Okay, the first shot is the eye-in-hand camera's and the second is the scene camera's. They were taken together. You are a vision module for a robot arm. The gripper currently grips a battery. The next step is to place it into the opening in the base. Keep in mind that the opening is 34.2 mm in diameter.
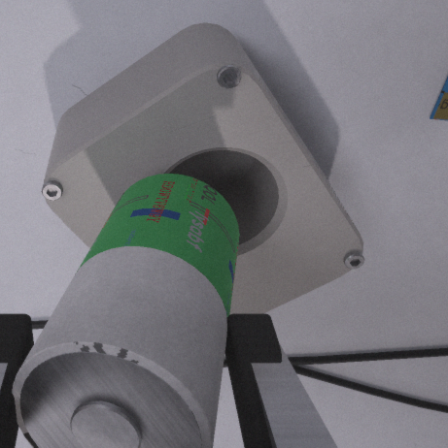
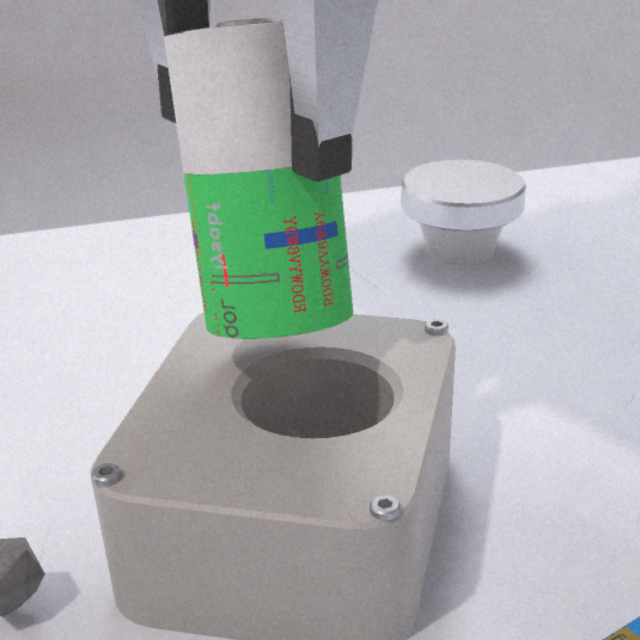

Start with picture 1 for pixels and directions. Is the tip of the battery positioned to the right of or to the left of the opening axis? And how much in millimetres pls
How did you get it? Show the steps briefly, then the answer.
Leading end at (174, 230), opening at (218, 206)
Gap along the axis ≈ 11.7 mm
Pushed straight in, it lands at (171, 204)
Its miss has a component of 45.9 px to the left
Scale that way ≈ 3.62 px/mm
Offset = 45.9 / 3.62 = 12.7 mm
So: left, 12.7 mm
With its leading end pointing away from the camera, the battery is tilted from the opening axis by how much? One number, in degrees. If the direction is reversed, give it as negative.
+10
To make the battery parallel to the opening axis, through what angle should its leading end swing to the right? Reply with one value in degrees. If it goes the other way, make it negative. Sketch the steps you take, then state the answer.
Leading end at (174, 230)
50 mm back along its center line: (124, 375)
If it were straight, that would be at (195, 406)
The difference has a component of 62.4 px to the left
At about 5.62 px/mm, that's 62.4 / 5.62 = 11.1 mm
Its rear end leans asin(11.1 / 50) = 13° that way, so its leading end points to the right
So: -13
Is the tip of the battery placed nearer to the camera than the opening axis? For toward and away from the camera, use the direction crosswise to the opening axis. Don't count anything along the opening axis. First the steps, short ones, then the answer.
Picture 1: leading end at (174, 230), opening at (218, 206)
Picture 2: leading end at (280, 321), opening at (317, 389)
Let g be the gap along the axis, d the offset away from picture 1's camera, and s the offset to the right in picture 1
s ≈ -12.7 mm
In picture 1 it looks 3.4 mm out along the axis: 0.6 g + 0.8 d + 0.06 s = 3.4
In picture 2 it looks 15.6 mm out along the axis: 0.85 g - 0.42 d - 0.33 s = 15.6
Solving: g = 11.7 mm, d = -3.5 mm
So: yes
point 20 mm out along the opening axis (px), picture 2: (314, 309)
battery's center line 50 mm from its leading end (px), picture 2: (252, 85)
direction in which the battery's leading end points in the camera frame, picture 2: [0.09, 0.93, 0.35]
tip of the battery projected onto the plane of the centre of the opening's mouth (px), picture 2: (282, 366)
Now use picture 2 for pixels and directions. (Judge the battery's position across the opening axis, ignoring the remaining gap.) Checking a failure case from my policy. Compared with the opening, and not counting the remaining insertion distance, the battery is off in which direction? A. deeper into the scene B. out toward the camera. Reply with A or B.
A
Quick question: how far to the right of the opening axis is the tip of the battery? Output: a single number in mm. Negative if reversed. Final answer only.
-7.6
